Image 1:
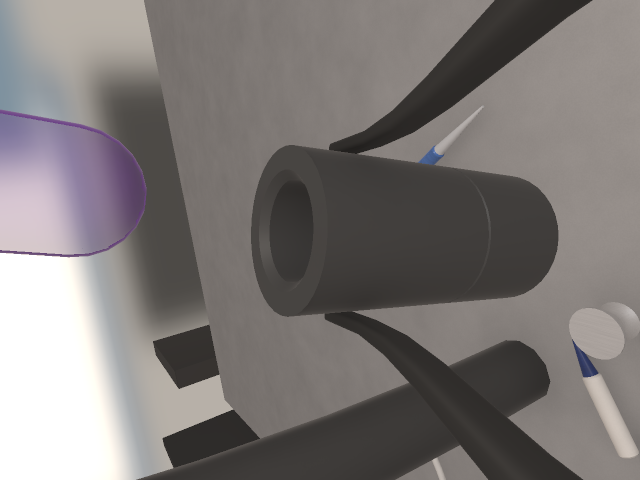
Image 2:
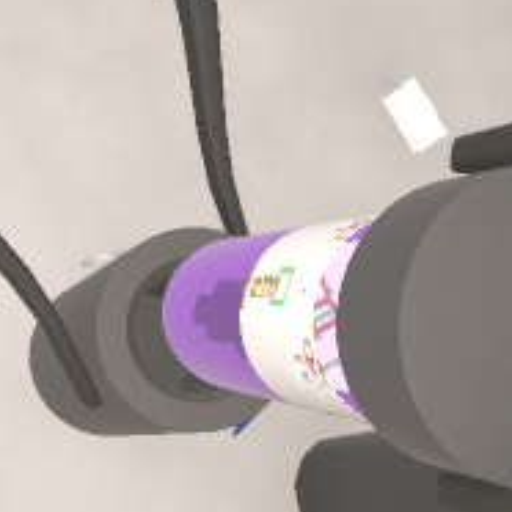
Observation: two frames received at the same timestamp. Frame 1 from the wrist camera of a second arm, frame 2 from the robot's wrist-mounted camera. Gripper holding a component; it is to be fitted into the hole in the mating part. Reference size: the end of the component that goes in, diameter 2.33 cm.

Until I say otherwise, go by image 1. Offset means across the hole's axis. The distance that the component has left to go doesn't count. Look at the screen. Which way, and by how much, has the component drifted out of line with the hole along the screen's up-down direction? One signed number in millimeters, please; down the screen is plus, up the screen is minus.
-5.2 mm
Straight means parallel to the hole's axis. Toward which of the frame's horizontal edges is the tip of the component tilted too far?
Toward the bottom edge
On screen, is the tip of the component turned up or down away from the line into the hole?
down
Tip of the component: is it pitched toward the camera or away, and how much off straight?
Toward, 5.2°
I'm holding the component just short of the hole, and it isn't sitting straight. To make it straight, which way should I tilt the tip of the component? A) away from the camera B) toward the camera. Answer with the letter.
A
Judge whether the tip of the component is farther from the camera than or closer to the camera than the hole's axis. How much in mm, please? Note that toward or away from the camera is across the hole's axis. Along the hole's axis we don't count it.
closer, 2.4 mm
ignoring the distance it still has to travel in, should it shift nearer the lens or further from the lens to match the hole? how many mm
further from the lens, 2.4 mm
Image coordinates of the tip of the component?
(145, 199)
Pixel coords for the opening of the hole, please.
(282, 230)
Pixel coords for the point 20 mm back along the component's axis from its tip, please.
(16, 184)
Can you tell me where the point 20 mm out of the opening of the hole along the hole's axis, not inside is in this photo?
(194, 228)
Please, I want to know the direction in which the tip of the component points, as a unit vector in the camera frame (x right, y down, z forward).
[0.90, 0.09, 0.43]
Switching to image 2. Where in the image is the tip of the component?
(219, 312)
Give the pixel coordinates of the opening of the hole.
(200, 329)
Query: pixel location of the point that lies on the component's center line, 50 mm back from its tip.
(329, 317)
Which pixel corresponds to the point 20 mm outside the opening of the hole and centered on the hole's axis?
(233, 319)
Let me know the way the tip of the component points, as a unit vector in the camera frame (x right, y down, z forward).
[-0.42, -0.03, 0.91]
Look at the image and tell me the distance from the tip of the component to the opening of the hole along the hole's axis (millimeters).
30.0 mm
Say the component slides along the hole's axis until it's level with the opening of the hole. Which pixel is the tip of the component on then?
(170, 329)
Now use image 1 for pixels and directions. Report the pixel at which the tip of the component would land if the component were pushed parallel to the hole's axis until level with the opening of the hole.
(288, 208)
